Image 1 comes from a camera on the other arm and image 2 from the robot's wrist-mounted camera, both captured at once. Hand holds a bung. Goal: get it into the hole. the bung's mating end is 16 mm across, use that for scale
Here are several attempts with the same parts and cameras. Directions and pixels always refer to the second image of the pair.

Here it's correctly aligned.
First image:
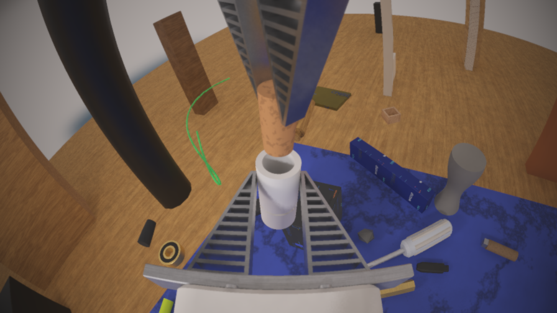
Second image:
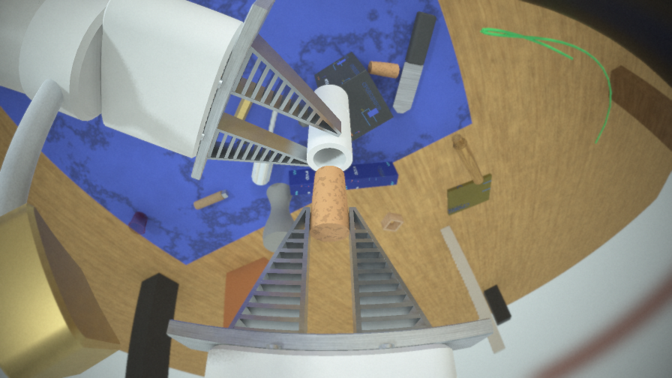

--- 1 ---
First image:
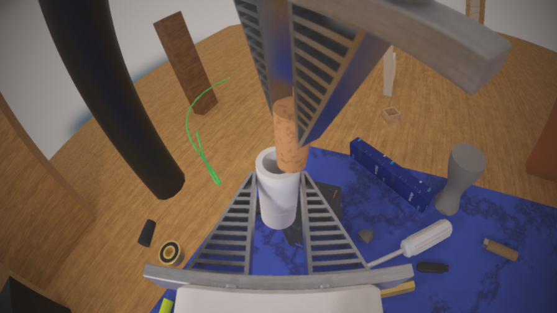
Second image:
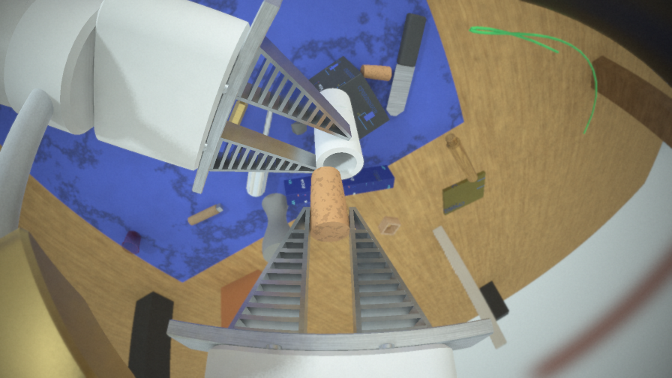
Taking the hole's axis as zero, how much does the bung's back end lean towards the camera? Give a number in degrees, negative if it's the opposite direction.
1
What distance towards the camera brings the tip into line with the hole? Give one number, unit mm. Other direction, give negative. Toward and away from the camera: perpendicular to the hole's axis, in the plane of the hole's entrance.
2.4
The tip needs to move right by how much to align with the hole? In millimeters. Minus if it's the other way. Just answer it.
7.4
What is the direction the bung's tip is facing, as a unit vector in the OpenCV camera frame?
[-0.08, -0.78, 0.62]
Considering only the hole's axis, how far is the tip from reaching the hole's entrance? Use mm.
4.6 mm

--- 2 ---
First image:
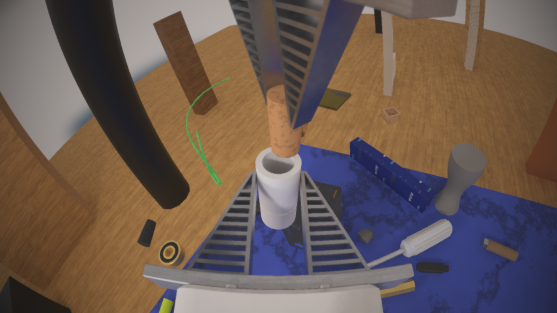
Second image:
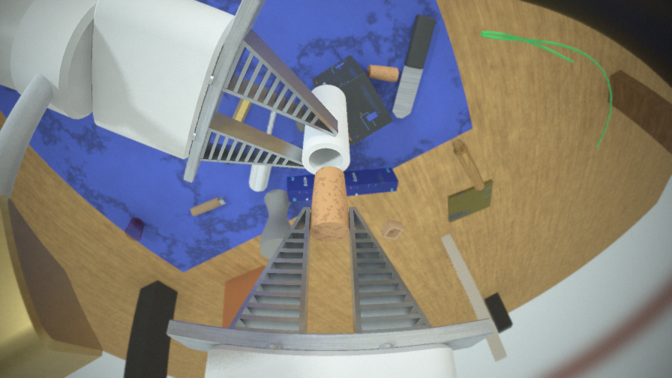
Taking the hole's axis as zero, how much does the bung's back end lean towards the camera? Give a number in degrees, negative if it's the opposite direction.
0
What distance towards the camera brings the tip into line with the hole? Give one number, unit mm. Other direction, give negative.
5.1
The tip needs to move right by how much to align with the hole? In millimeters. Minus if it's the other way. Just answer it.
-1.8
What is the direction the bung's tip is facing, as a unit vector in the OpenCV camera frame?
[-0.01, -0.78, 0.62]
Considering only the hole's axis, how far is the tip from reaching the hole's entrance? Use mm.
5.5 mm

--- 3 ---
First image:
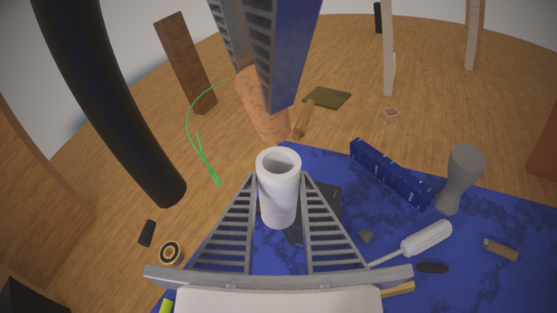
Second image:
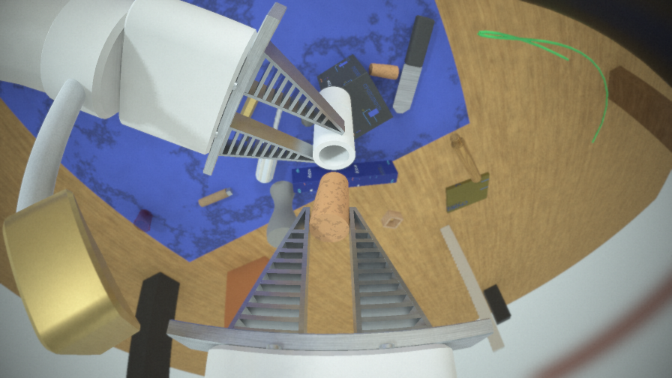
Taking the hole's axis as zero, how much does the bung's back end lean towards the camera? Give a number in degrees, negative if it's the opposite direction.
16
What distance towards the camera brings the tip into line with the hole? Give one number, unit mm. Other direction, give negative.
-1.7
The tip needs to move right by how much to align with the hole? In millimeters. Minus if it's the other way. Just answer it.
0.1
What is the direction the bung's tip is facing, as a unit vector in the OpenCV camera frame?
[0.07, -0.61, 0.79]
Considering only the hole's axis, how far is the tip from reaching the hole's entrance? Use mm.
20.6 mm

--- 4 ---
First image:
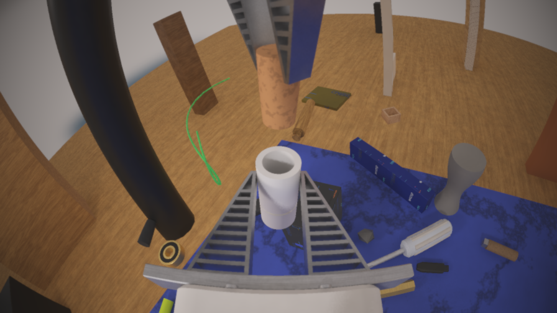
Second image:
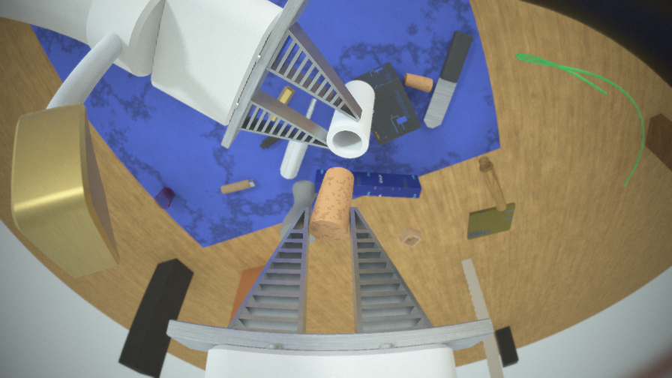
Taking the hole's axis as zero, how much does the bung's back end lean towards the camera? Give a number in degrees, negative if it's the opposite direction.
0
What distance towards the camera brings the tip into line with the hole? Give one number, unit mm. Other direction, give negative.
0.2
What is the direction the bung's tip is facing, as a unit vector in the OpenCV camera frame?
[0.17, -0.76, 0.63]
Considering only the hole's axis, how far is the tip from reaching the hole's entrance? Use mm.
26.3 mm

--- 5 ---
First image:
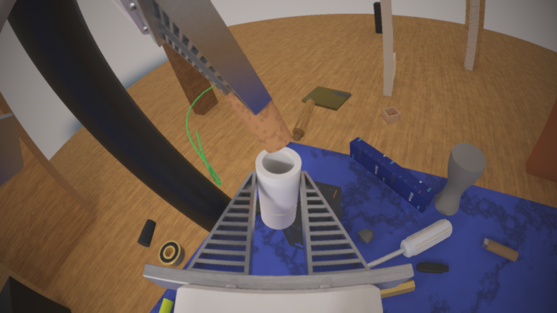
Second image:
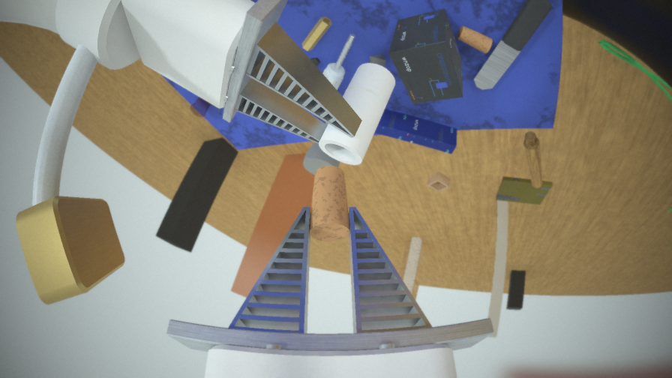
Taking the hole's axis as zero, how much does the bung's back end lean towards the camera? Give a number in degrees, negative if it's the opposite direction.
26
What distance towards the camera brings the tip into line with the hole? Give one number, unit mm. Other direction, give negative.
0.1
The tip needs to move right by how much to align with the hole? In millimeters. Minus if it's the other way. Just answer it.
-0.1
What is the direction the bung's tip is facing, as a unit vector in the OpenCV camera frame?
[-0.01, -0.80, 0.59]
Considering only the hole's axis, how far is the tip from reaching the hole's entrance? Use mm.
12.8 mm
